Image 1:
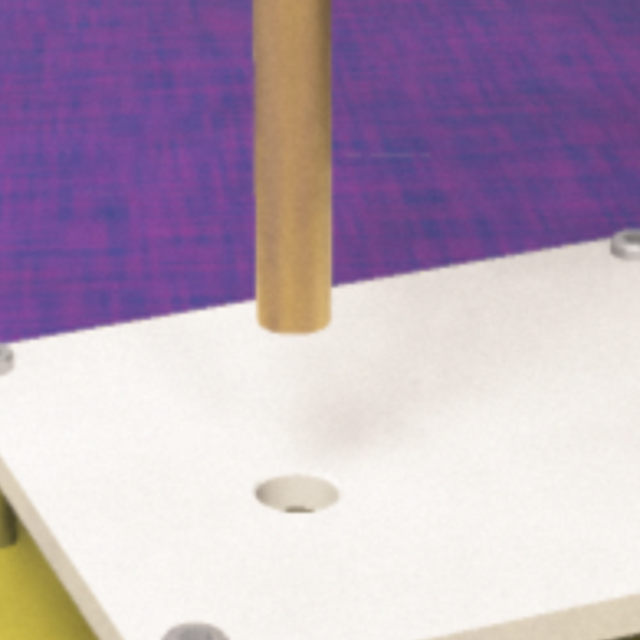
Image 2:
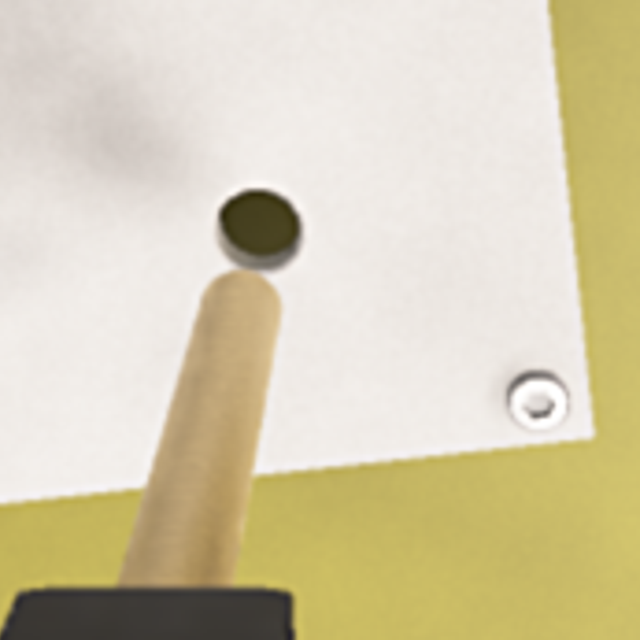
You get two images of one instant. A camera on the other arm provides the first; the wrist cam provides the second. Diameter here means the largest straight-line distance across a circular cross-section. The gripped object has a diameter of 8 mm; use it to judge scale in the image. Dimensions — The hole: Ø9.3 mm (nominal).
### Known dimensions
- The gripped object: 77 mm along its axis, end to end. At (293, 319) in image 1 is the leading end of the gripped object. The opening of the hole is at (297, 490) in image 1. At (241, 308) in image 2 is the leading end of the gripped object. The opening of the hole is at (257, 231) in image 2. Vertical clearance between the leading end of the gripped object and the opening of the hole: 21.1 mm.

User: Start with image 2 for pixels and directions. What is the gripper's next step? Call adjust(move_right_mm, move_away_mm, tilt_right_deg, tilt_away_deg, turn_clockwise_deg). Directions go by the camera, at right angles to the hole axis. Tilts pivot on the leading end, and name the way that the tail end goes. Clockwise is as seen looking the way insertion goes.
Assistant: adjust(-0.2, -0.3, 0, 0, 0)
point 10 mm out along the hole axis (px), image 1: (297, 410)
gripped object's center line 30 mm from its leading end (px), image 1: (292, 57)
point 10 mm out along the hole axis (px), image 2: (249, 264)
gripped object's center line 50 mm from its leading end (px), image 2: (178, 570)
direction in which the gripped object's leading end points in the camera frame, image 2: [0.07, -0.37, 0.93]
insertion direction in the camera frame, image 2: [0.07, -0.37, 0.93]
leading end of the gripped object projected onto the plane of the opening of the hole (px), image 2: (258, 234)
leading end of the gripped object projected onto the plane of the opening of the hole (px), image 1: (294, 491)
